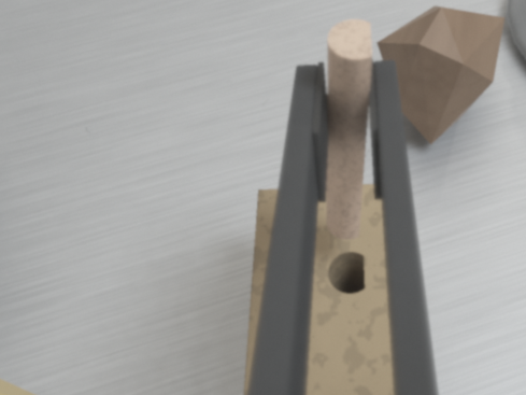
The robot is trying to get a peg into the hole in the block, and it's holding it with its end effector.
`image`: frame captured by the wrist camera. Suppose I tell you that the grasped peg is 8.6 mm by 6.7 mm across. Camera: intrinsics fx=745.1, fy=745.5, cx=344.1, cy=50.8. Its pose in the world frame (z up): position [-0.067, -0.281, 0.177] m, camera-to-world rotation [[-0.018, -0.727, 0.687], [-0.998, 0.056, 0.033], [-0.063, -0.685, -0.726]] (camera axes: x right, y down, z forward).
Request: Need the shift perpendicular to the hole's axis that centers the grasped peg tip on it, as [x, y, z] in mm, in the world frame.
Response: [-5.7, 0.0, 0.0]

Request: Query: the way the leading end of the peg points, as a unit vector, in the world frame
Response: [0.01, 0.08, -1.00]

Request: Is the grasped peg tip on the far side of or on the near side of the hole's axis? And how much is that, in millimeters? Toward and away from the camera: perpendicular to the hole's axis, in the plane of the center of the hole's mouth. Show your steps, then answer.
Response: Leading end at (346, 221), hole at (350, 272)
Gap along the axis ≈ 11.4 mm
Pushed straight in, it lands at (350, 248)
Its miss has a component of 24.1 px to the far side
Scale that way ≈ 4.25 px/mm
Offset = 24.1 / 4.25 = 5.7 mm
=> Far side, 5.7 mm

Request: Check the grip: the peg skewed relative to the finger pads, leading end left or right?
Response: Left

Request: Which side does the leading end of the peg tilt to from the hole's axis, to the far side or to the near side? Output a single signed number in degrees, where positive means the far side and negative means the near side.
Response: 1

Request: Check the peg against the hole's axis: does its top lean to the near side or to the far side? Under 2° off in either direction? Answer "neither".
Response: neither
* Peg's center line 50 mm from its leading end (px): (354, 58)
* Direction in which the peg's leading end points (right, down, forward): [-0.02, 0.68, 0.73]
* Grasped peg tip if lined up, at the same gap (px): (347, 245)
